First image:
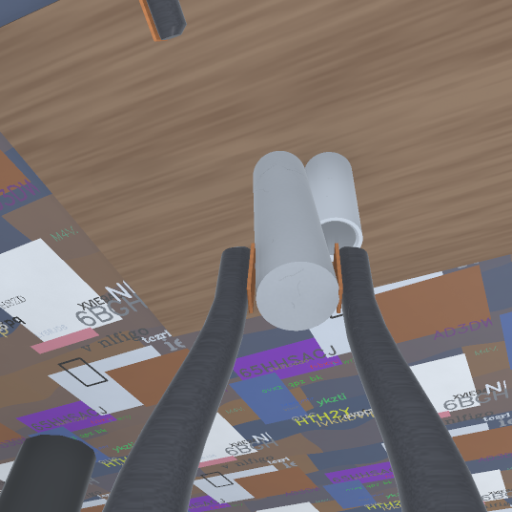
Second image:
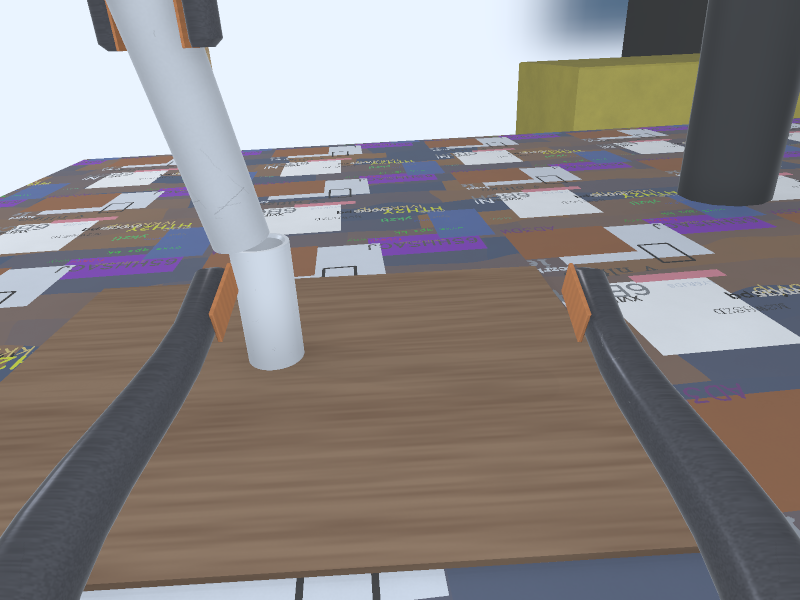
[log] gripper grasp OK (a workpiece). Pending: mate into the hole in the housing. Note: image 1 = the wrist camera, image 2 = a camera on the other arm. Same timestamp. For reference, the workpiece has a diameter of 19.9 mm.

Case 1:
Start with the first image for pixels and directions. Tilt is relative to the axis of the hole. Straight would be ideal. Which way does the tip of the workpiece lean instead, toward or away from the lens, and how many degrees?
Away from the lens, 11°
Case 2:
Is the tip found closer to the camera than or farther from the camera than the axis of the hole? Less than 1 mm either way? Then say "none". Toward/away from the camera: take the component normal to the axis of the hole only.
Closer
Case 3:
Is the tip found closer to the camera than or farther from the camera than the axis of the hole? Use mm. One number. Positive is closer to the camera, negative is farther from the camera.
47.5
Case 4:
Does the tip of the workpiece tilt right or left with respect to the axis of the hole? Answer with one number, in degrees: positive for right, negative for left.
-5
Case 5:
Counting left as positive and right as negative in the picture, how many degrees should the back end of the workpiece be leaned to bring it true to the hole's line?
5°
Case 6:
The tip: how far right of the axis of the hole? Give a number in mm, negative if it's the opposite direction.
-21.7
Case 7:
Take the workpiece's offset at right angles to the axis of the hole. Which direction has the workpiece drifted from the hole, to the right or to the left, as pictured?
It has drifted to the left.
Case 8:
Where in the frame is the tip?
(279, 176)
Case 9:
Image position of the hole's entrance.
(334, 240)
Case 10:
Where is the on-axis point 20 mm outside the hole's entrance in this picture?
(336, 269)
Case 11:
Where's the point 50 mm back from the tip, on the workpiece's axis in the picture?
(289, 240)
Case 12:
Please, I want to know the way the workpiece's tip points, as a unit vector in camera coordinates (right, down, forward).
[-0.08, -0.53, 0.84]
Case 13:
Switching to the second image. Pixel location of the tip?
(241, 238)
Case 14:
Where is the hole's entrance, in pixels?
(258, 242)
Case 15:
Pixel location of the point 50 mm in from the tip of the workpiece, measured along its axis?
(182, 89)
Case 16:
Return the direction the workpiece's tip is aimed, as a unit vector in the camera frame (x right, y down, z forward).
[0.18, 0.81, 0.56]
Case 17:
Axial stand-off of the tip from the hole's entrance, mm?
19.0 mm
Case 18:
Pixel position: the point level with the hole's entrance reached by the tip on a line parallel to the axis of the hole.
(250, 289)
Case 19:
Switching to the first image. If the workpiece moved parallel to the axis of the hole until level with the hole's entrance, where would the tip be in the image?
(280, 151)
